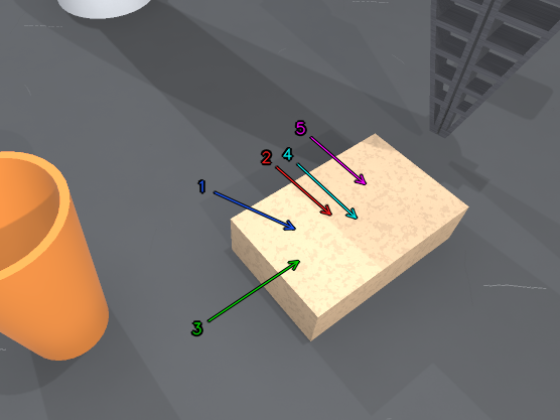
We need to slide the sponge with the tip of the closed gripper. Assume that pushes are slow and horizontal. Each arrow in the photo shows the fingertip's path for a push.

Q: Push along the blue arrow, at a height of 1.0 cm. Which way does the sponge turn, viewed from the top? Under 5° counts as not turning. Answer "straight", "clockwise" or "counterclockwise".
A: counterclockwise
